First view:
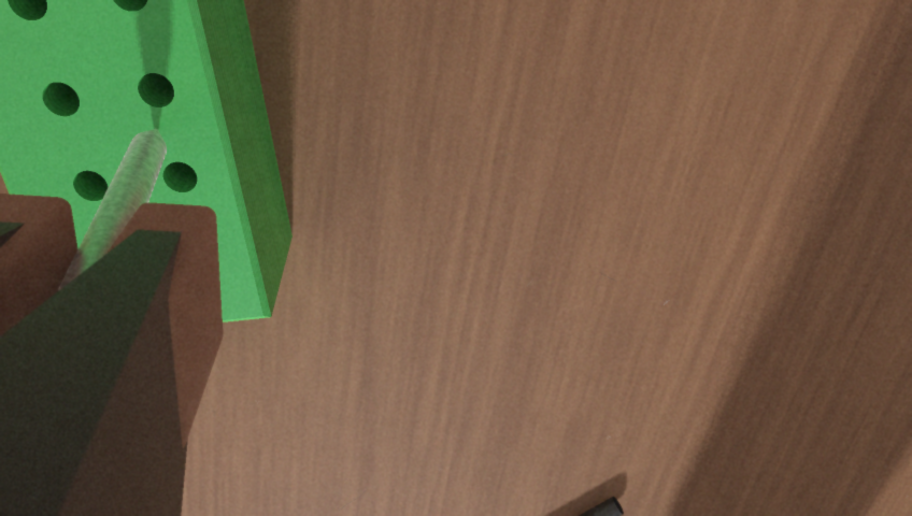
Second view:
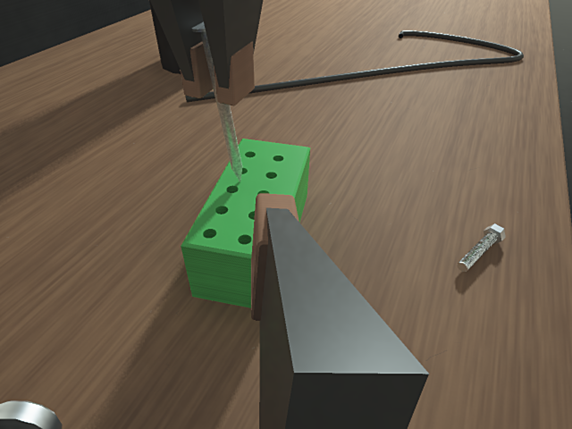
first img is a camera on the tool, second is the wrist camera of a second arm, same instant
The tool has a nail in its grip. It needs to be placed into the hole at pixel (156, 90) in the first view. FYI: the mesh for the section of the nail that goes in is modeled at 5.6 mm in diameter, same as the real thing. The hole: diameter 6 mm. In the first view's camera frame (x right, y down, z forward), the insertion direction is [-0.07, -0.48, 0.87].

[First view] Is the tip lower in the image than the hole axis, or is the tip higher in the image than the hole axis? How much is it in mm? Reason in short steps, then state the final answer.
Tip at [156, 130], hole at [156, 90]
Gap along the axis ≈ 0.2 mm
Pushed straight in, it lands at [156, 130]
Its miss has a component of 40.7 px down in the image
Scale that way ≈ 5.76 px/mm
Offset = 40.7 / 5.76 = 7.1 mm
=> Lower, 7.1 mm

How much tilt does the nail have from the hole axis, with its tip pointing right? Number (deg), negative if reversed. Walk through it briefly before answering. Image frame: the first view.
Tip at [156, 130]
30 mm back along its center line: [125, 202]
If it were straight, that would be at [95, 203]
The difference has a component of 28.9 px right
At about 7.38 px/mm, that's 28.9 / 7.38 = 3.9 mm
Its rear end leans asin(3.9 / 30) = 7° that way, so its tip points left
=> -7

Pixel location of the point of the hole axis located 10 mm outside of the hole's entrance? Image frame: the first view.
[138, 108]

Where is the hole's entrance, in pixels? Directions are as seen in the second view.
[232, 189]

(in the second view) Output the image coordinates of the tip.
[240, 181]

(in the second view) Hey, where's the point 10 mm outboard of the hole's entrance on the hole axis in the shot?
[230, 172]

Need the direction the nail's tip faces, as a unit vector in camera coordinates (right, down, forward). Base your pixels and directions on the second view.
[0.11, 0.77, 0.63]

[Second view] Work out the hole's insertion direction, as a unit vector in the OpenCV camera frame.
[-0.02, 0.74, 0.67]

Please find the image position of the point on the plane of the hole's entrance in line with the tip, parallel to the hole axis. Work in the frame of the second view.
[240, 181]
